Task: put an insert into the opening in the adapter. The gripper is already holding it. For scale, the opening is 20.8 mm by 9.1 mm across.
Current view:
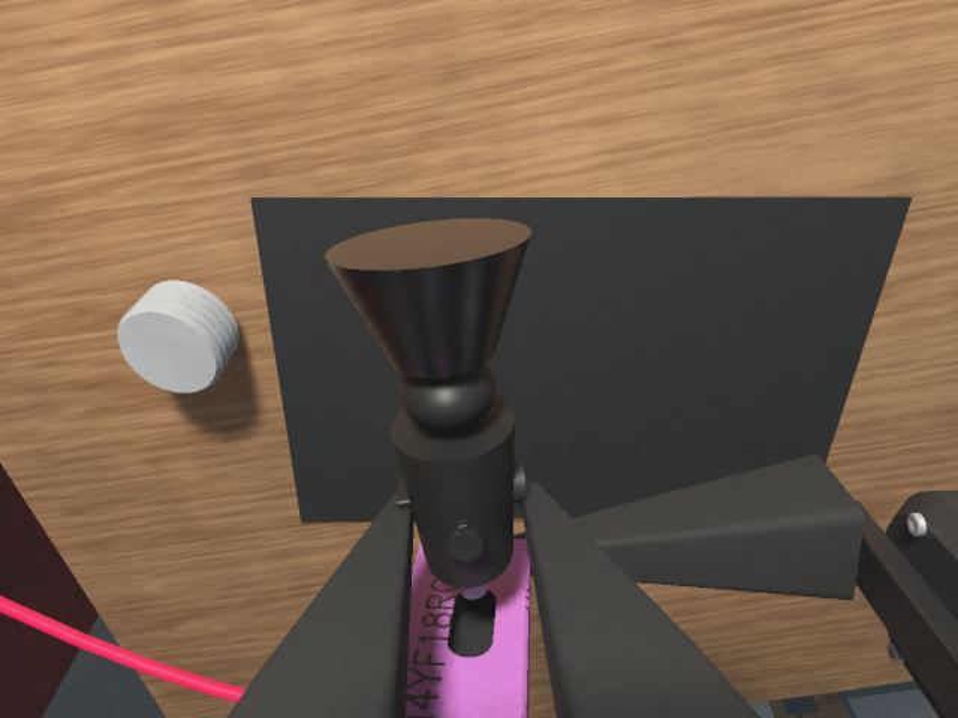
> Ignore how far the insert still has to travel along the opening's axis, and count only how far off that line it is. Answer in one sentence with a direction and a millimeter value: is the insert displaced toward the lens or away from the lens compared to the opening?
It is displaced 3.5 mm away from the lens.
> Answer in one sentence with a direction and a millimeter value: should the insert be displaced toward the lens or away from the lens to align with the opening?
It should be displaced 3.5 mm toward the lens.
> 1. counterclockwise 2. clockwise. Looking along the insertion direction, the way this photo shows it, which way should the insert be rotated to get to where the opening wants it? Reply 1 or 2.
2
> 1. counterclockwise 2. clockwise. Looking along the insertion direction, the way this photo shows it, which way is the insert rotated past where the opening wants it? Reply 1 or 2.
1
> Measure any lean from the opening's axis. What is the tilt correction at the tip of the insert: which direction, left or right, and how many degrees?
Left, 3.8°
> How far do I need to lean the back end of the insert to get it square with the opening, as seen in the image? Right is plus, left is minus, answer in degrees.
3.8°
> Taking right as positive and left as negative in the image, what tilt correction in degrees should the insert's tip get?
-3.8°
